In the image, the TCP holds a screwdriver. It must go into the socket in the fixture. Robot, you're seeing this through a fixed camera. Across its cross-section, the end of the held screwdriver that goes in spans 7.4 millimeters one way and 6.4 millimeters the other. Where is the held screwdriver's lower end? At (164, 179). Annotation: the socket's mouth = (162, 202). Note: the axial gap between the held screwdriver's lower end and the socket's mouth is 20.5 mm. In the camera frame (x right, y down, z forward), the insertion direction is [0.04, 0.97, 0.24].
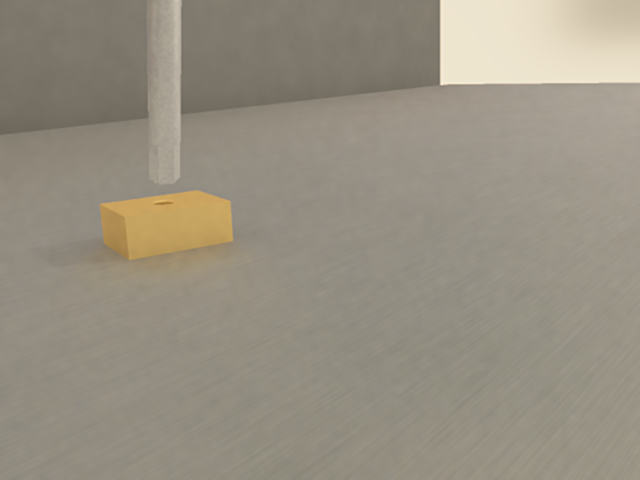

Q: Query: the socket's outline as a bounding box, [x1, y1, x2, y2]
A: [152, 200, 173, 204]
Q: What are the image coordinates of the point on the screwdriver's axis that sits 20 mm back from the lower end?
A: (164, 100)
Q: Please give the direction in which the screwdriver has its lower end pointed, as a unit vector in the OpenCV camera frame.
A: [-0.09, 0.89, 0.45]
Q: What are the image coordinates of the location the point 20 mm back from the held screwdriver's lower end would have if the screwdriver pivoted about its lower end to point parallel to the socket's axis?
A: (157, 96)
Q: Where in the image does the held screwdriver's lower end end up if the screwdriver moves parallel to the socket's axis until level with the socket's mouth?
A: (171, 260)
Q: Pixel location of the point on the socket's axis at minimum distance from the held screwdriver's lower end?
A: (157, 144)
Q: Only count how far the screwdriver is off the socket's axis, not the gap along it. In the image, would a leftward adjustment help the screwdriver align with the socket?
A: Yes
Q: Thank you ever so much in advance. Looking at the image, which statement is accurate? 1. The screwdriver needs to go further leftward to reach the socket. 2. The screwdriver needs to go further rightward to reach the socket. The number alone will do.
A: 1
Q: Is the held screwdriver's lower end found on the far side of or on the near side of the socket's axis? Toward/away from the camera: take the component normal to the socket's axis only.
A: Near side
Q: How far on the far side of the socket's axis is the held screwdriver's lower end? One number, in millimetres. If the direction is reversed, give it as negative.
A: -78.8
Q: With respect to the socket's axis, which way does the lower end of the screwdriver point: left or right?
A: Left
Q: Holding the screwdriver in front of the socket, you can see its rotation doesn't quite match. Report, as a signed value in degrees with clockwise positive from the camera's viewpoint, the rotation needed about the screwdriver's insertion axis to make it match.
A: -15 degrees
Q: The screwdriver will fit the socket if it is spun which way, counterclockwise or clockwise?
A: counterclockwise
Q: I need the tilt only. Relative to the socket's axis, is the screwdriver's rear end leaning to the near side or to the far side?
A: Near side
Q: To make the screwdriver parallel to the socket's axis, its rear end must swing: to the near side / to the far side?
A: Far side
